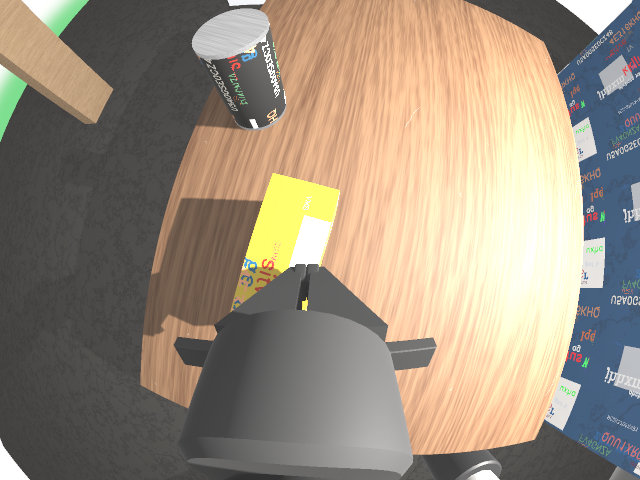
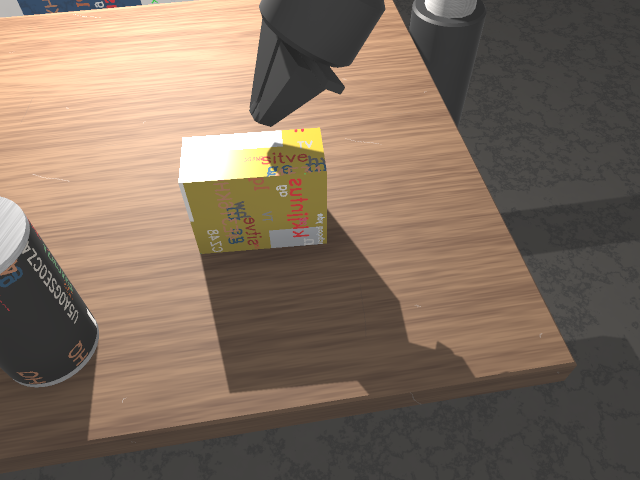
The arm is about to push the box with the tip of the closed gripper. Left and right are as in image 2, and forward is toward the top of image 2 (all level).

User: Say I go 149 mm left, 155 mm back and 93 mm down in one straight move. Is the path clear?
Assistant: No.
